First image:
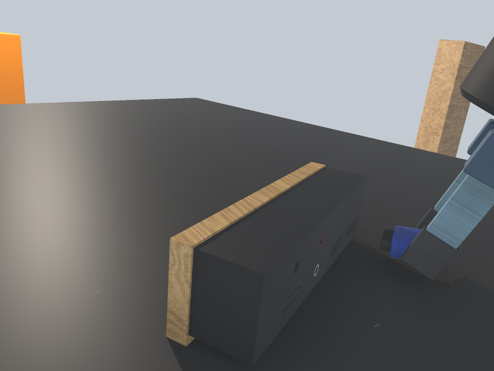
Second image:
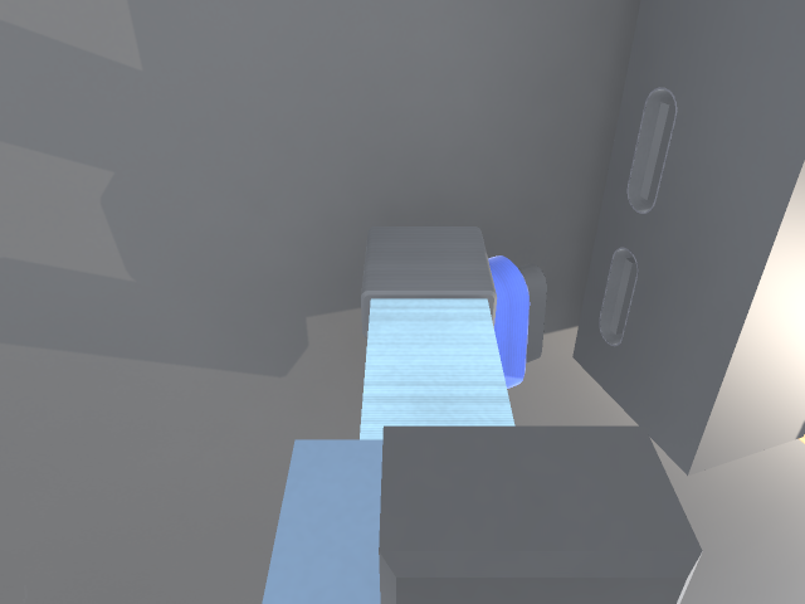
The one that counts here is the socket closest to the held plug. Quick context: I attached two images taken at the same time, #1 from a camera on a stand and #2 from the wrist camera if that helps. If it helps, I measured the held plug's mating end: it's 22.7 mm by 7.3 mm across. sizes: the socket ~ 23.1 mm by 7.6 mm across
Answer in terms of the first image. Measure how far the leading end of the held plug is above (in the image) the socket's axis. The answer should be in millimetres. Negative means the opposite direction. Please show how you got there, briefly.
Leading end at (382, 239), socket at (350, 229)
Gap along the axis ≈ 20.5 mm
Pushed straight in, it lands at (350, 229)
Its miss has a component of 0.8 px down in the image
Scale that way ≈ 1.56 px/mm
Offset = 0.8 / 1.56 = 0.5 mm
=> -0.5

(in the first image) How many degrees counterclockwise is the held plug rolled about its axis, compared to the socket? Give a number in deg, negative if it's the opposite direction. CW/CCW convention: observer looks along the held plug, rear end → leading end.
0

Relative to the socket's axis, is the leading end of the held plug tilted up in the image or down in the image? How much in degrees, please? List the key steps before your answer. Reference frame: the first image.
Leading end at (382, 239)
10 mm back along its center line: (399, 242)
If it were straight, that would be at (399, 243)
The difference has a component of 2.0 px up in the image
At about 1.65 px/mm, that's 2.0 / 1.65 = 1.2 mm
Its rear end leans asin(1.2 / 10) = 7° that way, so its leading end points down in the image
=> down, 7 degrees

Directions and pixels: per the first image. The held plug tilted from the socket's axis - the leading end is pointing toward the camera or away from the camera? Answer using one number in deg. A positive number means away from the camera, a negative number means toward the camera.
-1

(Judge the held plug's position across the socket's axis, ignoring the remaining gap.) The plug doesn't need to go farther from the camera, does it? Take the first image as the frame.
Yes, it does.

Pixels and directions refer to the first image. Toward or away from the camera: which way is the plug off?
Toward the camera
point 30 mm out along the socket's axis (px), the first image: (398, 242)
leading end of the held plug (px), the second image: (534, 312)
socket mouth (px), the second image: (617, 298)
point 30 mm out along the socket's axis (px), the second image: (492, 326)
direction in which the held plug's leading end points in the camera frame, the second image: [0.90, -0.30, 0.33]
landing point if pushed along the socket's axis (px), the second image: (618, 294)
